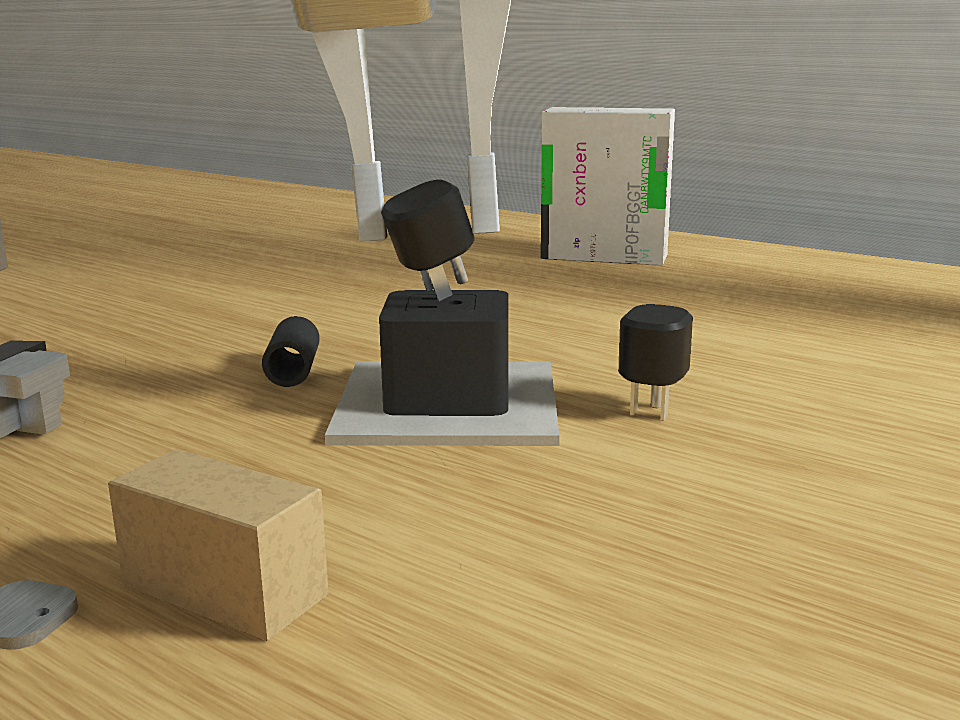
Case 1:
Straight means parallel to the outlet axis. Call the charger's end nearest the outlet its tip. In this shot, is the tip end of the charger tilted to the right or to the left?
It's tilted to the right.
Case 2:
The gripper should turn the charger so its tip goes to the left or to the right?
So the tip goes to the left.
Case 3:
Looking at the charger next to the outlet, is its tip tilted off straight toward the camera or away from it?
Its tip is tilted off away from the camera.
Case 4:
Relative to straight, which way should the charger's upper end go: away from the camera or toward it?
Its upper end should go away from the camera.
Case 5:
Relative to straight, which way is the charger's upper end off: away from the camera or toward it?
Its upper end is off toward the camera.
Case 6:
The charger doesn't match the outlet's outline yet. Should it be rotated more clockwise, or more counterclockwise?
It should be rotated more clockwise.
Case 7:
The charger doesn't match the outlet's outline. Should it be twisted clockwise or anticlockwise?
clockwise
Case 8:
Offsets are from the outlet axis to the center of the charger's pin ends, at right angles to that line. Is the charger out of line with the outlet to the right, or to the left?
right
